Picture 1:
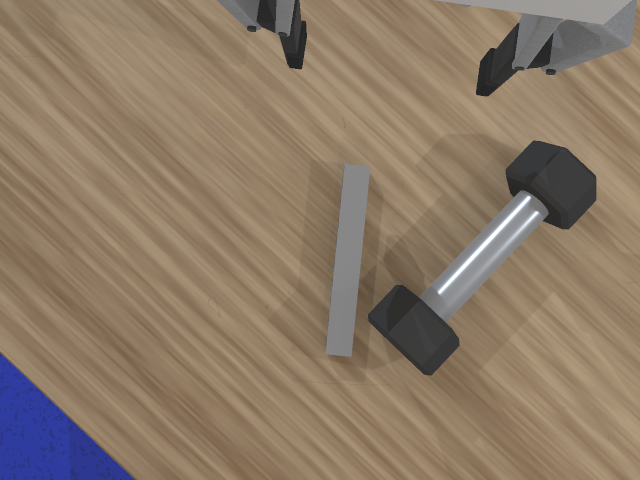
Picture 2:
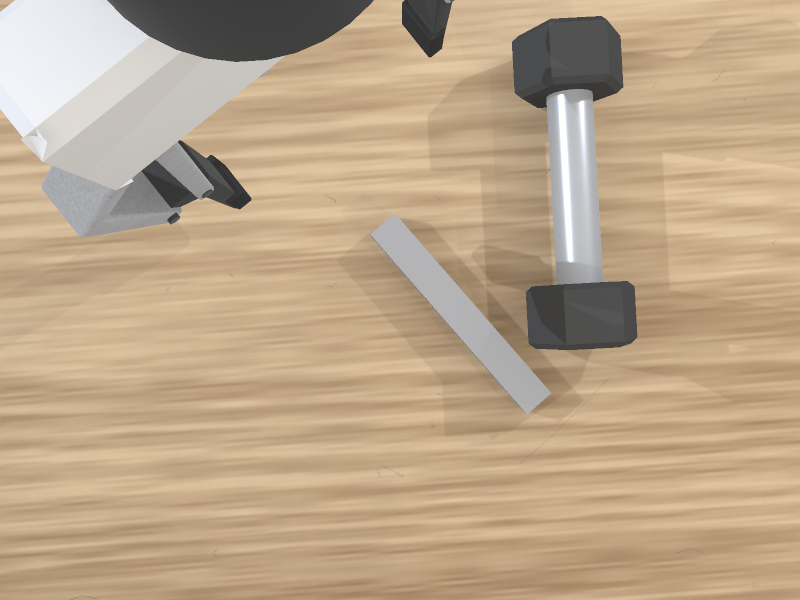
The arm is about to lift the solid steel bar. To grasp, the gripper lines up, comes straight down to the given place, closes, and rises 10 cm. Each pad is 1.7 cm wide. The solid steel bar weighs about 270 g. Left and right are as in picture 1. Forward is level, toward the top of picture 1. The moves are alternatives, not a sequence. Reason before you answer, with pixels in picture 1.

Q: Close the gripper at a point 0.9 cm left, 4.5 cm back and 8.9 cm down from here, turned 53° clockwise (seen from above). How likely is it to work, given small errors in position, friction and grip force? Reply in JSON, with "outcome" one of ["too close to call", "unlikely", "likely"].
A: Open fingertips: (330, 107) and (399, 230)
Their height above the table: 0.4 cm
Way in: clear.
The fingers overlap it by 1.2 cm from their tips.
They meet a corner or a slope.
That's too steep for friction to hold.
Answer: {"outcome": "unlikely"}

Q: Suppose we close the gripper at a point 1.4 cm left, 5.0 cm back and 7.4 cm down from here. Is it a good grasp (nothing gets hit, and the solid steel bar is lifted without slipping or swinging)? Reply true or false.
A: Open fingertips: (287, 161) and (431, 182)
Their height above the table: 1.9 cm
Way in: clear.
Between the pads: nothing. They close 0.3 cm short of it.
Answer: false

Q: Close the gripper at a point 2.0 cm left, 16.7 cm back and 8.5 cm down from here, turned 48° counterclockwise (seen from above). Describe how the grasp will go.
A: Open fingertips: (293, 390) and (404, 298)
Their height above the table: 0.7 cm
Way in: a finger hits the dumbbell at (424, 312).
Answer: A finger hits the dumbbell on the way in.

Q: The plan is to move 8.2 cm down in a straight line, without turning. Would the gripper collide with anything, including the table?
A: Path of the gripper's tip: (391, 65) to (378, 102)
Height above the table: 9.2 cm to 1.1 cm
Nothing is in the way.
Answer: No.

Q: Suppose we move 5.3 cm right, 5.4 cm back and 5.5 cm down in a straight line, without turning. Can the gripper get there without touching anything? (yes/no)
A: Path of the gripper's tip: (391, 65) to (464, 173)
Height above the table: 9.2 cm to 3.8 cm
After 7.3 cm, a finger hits the dumbbell at (535, 179).
Answer: no

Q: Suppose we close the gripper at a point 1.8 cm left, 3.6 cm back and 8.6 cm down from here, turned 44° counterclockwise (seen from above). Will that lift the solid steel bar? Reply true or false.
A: Open fingertips: (295, 195) and (409, 113)
Their height above the table: 0.6 cm
Way in: clear.
The fingers overlap it by 0.9 cm from their tips.
They only catch its edge, so the first finger pushes it aside.
Answer: false
